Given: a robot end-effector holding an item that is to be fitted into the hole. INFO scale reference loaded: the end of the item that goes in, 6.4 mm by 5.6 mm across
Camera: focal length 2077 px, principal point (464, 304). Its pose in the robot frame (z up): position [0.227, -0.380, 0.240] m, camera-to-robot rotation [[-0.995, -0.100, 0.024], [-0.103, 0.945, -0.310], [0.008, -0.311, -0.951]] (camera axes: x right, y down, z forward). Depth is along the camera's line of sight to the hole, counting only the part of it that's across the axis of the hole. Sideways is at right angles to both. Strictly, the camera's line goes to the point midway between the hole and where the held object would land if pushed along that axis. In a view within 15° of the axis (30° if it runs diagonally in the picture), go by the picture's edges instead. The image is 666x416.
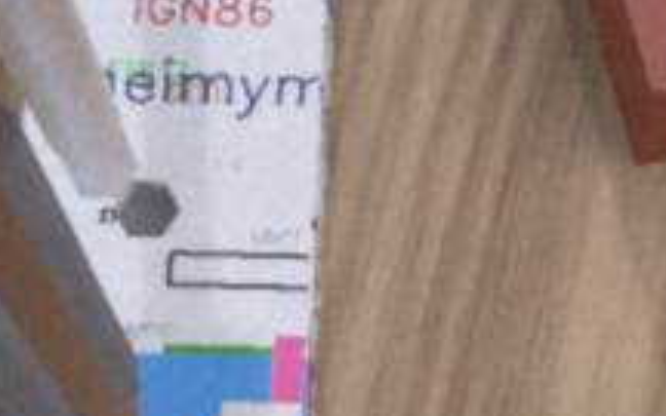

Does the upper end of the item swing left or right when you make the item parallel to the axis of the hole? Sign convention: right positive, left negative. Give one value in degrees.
0.5
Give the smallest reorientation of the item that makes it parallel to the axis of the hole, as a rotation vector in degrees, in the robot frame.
[1, 0, 0]
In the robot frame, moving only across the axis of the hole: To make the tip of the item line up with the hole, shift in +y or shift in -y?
-y
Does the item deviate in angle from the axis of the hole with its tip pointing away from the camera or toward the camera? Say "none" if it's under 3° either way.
none
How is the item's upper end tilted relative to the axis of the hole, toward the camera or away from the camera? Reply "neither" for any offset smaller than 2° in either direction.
neither
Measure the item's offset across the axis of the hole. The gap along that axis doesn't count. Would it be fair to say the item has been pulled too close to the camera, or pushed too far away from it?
pulled
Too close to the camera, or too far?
Too close.
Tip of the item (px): (102, 169)
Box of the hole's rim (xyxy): [113, 180, 179, 237]
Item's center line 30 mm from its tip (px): (34, 18)
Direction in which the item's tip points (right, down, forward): [0.00, 0.30, 0.95]
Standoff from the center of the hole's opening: 26 mm
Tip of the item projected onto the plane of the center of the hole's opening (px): (144, 267)
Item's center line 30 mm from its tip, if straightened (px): (36, 13)
